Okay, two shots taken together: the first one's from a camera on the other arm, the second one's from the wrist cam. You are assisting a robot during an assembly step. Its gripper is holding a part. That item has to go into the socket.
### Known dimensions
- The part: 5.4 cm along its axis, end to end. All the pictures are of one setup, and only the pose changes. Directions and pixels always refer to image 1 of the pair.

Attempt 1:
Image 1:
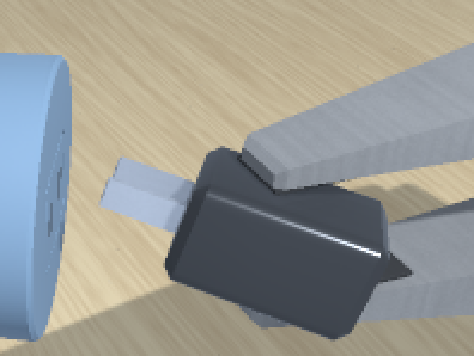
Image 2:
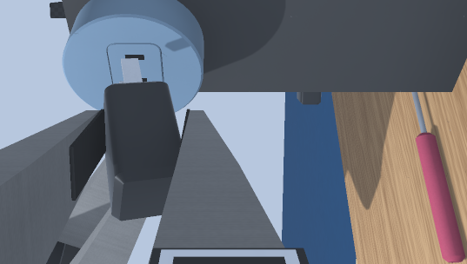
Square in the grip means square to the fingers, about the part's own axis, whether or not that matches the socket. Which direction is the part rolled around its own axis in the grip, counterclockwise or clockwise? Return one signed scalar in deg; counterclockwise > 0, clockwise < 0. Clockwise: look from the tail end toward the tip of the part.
-11

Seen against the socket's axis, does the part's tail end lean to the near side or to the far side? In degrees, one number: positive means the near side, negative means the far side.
-1

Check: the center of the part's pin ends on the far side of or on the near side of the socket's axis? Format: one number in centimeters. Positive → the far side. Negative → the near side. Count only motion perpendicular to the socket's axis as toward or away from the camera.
0.6

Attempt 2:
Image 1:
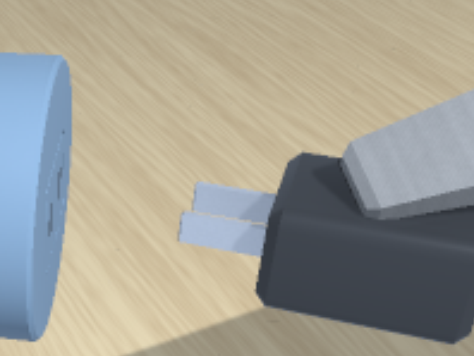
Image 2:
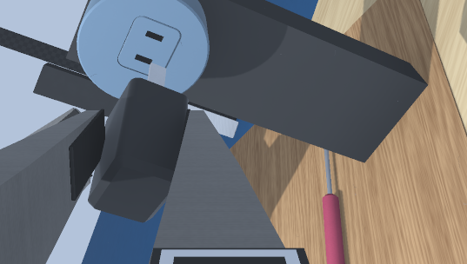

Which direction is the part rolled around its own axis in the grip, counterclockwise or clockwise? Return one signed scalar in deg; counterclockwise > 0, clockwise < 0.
-29

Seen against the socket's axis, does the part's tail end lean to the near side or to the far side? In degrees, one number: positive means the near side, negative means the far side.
8

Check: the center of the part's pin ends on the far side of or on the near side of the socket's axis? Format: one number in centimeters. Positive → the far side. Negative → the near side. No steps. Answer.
0.3

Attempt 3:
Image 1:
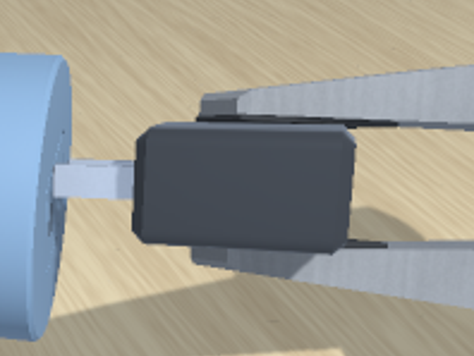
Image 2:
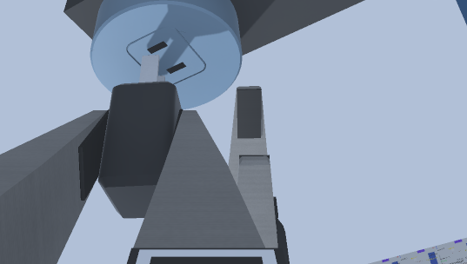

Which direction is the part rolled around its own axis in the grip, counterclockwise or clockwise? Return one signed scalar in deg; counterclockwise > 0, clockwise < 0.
5

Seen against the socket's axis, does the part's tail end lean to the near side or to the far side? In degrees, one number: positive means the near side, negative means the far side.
7

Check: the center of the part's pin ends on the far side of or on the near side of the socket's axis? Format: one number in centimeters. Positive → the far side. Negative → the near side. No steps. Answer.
-0.3

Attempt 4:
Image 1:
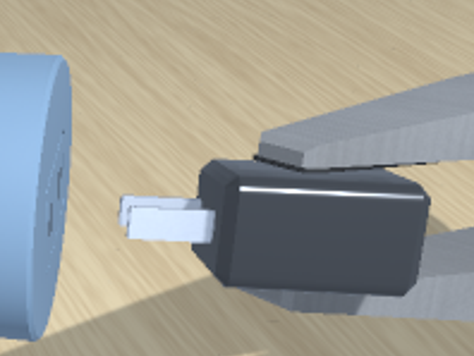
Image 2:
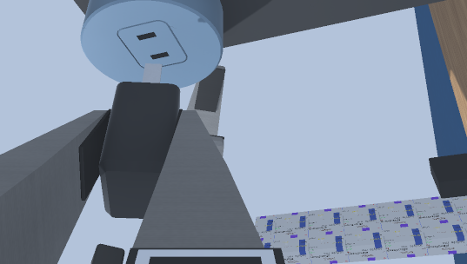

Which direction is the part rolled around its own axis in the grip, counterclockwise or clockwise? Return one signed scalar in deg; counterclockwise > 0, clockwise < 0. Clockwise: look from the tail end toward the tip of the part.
-4

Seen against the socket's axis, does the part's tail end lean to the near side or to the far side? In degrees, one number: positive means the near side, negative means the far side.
-11

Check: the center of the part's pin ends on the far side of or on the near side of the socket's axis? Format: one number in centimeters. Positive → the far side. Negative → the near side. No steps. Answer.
-0.2

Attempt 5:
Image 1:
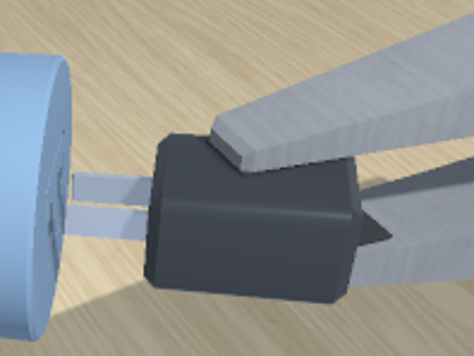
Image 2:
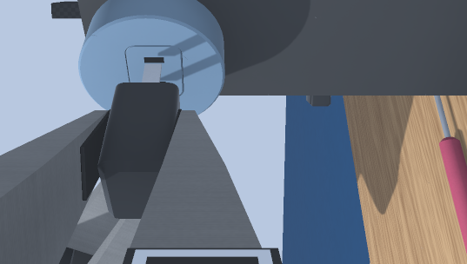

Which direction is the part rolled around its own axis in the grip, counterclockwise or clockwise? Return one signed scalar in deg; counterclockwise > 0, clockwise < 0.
0

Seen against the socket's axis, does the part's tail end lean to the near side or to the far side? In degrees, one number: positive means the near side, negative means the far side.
0

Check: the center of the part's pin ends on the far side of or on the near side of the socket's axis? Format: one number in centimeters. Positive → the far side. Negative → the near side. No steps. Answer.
0.0

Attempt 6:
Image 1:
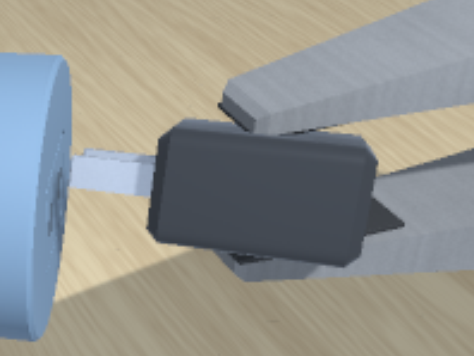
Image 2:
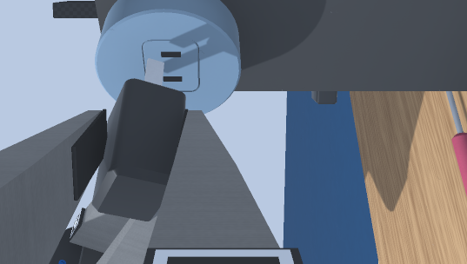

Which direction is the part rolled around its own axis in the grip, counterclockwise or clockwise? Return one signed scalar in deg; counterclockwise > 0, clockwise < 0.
-23

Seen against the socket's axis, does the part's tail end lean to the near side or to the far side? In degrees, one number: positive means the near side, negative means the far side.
5

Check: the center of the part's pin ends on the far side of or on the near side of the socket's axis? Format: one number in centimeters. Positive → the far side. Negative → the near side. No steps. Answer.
-0.3
